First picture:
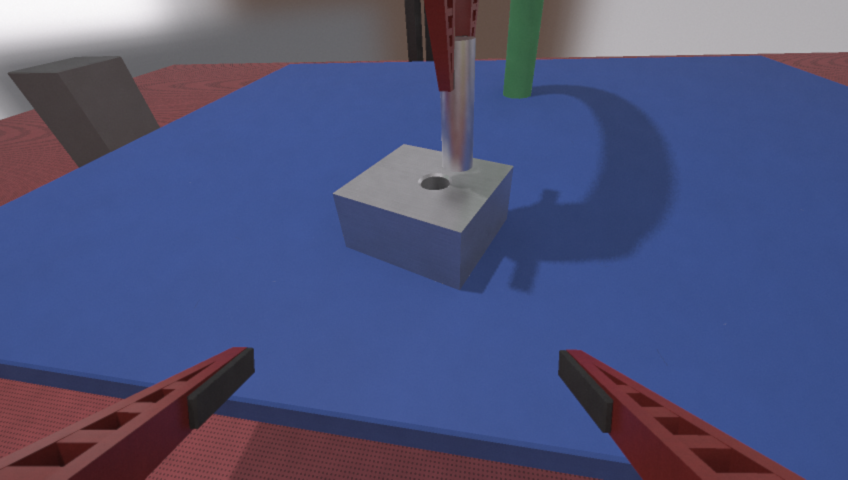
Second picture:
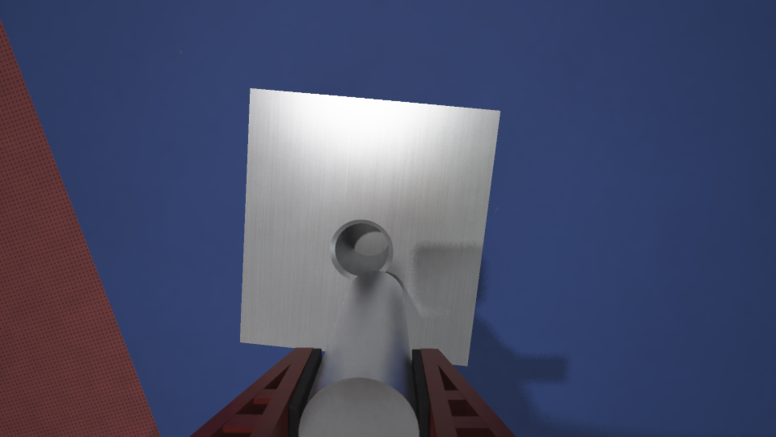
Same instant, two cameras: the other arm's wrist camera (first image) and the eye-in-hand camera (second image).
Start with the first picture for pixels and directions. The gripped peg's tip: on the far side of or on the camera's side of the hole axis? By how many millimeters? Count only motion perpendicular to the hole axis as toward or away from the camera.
0 mm
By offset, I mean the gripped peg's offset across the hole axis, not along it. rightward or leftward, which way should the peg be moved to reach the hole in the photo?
leftward
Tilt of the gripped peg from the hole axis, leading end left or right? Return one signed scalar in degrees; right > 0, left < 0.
1.1
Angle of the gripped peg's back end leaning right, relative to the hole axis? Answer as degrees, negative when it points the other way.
-1.1
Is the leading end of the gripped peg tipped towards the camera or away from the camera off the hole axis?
Towards
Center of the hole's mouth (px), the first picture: [435, 181]
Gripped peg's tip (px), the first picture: [457, 165]
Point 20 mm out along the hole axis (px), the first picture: [434, 158]
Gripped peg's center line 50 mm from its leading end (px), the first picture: [457, 98]
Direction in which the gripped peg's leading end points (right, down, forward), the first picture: [0.07, 0.80, 0.59]
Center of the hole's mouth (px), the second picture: [361, 251]
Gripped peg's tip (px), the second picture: [375, 298]
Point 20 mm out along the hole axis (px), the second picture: [356, 262]
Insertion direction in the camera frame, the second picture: [0.04, -0.14, 0.99]
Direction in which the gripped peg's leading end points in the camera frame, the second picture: [0.00, -0.11, 0.99]
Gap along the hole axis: 14 mm
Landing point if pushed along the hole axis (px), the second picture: [377, 288]
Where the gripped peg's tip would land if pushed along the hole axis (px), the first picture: [457, 180]
